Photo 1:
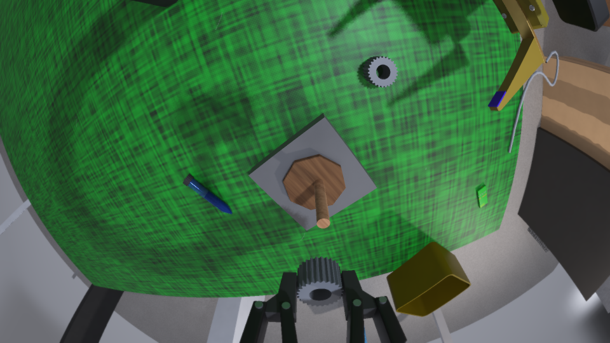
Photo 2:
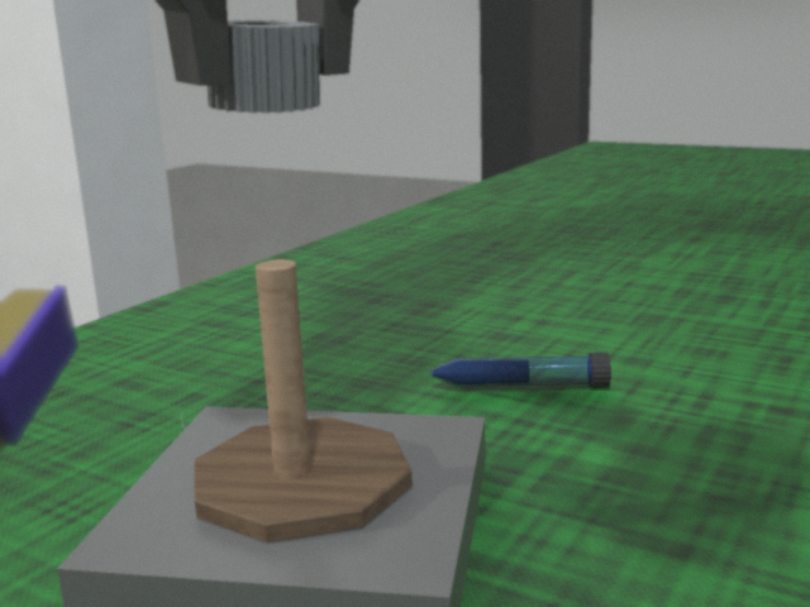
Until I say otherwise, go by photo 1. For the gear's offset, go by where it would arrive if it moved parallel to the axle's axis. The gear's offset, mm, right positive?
-6.2 mm
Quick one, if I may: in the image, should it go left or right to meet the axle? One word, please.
right
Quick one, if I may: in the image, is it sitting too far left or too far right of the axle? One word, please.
left
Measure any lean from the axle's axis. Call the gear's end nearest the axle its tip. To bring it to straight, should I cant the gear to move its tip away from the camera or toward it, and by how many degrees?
Tip toward the camera, 4°
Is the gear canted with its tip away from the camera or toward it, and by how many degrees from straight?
Tip away from the camera, 4°
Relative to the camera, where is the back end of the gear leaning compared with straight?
Toward the camera
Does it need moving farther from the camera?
No.
